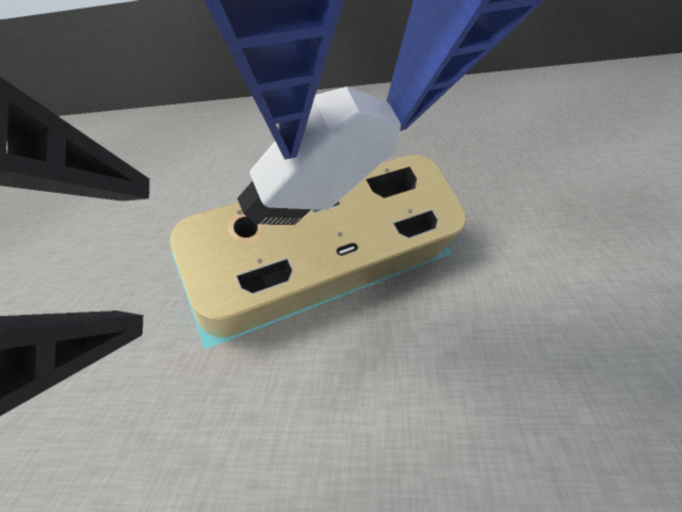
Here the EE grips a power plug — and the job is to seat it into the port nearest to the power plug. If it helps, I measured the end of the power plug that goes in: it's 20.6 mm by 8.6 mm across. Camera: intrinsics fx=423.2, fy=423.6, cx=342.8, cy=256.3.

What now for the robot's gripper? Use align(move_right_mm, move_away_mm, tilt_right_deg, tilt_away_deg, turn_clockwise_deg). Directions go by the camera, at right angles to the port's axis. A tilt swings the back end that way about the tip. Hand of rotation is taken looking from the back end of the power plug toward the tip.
align(0.6, -1.5, -29, -14, 0)
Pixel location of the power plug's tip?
[270, 212]
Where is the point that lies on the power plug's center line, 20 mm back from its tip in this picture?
[312, 170]
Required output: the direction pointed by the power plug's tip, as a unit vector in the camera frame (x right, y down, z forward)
[-0.65, 0.49, 0.58]
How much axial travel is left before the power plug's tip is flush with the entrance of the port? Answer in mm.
46.8 mm
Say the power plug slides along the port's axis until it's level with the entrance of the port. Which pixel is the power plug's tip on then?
[265, 273]
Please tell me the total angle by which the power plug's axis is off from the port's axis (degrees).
32
